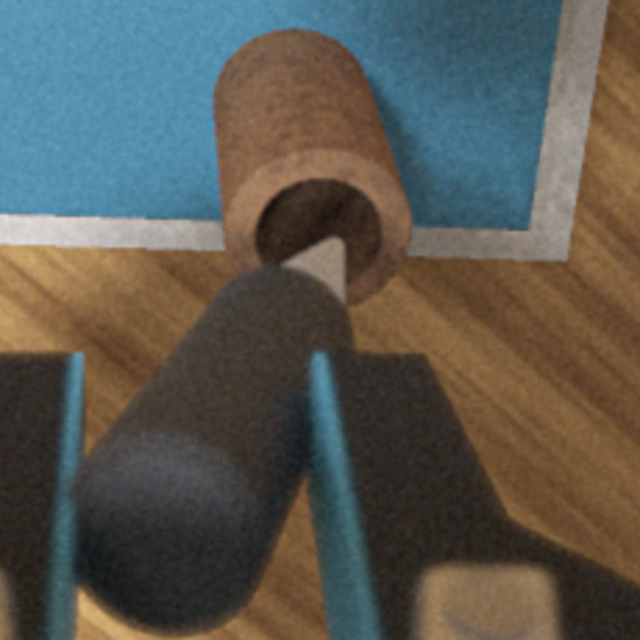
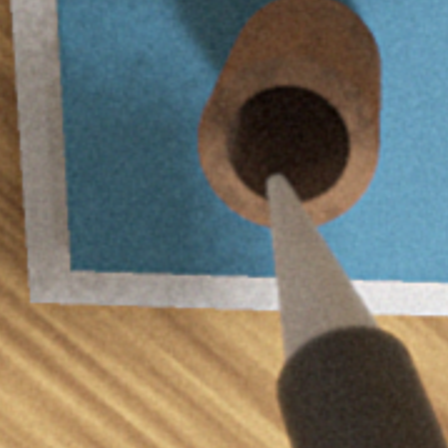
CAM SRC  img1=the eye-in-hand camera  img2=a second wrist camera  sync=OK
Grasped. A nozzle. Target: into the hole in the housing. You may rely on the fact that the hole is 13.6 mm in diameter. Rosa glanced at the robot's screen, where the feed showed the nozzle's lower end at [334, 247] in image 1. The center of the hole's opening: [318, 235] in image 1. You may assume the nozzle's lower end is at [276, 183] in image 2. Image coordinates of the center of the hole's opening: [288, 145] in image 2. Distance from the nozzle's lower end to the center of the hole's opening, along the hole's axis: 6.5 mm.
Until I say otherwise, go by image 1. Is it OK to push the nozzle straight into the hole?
No. Tilt the nozzle's back end 11° right and 18° to the far side, pivoting on its tip. Shift the nozzle 1.3 mm left and 1.9 mm to the far side. Then guide it straight in.
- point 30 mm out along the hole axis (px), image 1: [352, 402]
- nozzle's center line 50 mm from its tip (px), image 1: [232, 416]
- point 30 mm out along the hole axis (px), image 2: [264, 245]
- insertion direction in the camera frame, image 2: [-0.01, -0.36, 0.93]
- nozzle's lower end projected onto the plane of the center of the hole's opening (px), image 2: [281, 164]
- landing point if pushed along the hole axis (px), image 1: [327, 216]
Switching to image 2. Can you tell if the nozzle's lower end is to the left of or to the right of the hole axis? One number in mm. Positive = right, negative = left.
-0.2
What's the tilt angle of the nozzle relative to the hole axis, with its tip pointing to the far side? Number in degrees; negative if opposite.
-11
